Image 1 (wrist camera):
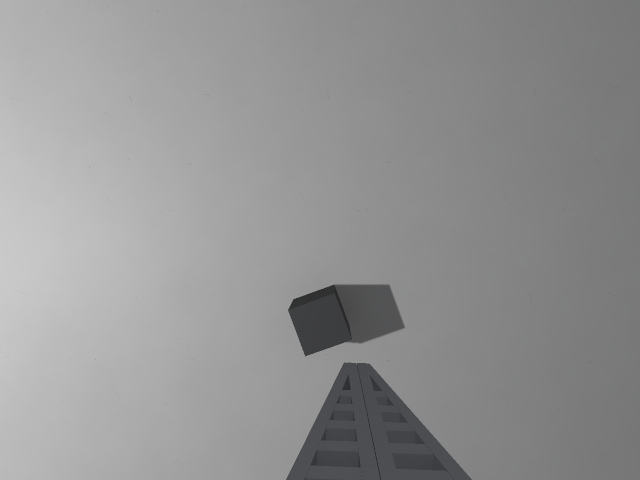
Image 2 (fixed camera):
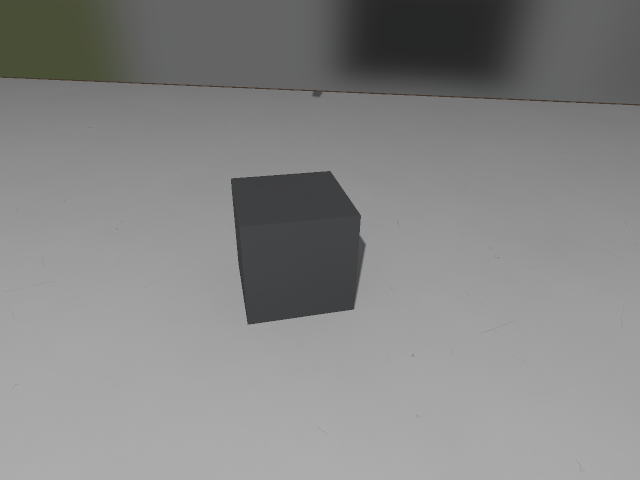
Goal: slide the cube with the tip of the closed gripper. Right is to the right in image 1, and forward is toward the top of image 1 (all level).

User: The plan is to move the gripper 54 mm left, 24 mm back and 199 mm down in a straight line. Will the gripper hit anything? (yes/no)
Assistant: yes
